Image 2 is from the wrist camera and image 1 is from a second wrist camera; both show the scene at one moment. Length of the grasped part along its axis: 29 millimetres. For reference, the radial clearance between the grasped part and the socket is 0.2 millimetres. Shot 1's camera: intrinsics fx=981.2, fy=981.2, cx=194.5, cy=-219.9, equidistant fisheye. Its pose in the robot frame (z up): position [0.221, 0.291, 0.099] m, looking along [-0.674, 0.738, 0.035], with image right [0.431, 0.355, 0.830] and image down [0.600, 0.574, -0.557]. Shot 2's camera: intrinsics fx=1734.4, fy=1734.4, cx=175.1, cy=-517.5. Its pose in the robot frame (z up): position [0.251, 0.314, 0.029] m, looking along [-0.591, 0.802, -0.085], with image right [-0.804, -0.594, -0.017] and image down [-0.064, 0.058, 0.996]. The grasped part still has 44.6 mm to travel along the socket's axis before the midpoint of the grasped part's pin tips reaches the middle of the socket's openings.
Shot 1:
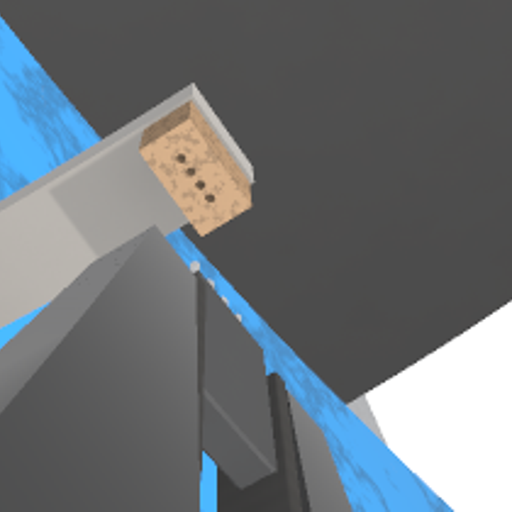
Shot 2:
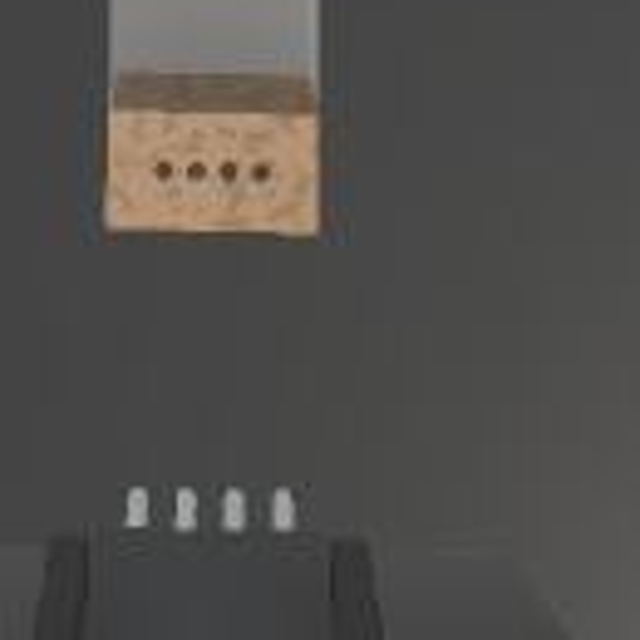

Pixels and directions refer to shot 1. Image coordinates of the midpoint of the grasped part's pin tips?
[216, 292]
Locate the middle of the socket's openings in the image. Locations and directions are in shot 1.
[195, 179]
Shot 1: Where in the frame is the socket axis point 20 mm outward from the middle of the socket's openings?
[192, 226]
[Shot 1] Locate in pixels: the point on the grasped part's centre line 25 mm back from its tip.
[218, 414]
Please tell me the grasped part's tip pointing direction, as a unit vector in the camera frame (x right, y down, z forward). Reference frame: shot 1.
[0.01, 0.09, 1.00]
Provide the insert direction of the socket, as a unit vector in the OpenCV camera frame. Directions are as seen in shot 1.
[0.02, 0.09, 1.00]
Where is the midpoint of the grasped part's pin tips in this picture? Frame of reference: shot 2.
[210, 498]
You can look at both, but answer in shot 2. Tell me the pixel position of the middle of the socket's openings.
[212, 171]
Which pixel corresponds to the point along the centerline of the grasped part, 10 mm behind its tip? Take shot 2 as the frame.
[209, 604]
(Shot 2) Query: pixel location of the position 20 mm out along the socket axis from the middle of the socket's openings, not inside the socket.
[212, 263]
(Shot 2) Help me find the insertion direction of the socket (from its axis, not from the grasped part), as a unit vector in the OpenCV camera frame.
[0.02, 0.08, 1.00]
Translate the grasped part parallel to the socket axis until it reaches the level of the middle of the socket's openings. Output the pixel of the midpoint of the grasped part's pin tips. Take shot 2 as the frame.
[211, 216]
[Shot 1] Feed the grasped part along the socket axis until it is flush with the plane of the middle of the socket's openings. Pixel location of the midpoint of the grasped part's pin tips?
[214, 167]
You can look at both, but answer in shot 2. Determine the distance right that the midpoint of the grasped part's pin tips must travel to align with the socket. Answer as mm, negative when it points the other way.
0.1
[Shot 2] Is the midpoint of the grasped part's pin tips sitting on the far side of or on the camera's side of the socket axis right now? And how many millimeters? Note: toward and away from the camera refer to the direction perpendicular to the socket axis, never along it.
far side, 3.4 mm
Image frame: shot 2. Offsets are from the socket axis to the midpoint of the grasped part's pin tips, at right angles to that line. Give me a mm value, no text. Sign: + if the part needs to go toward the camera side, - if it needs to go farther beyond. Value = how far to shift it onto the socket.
3.4
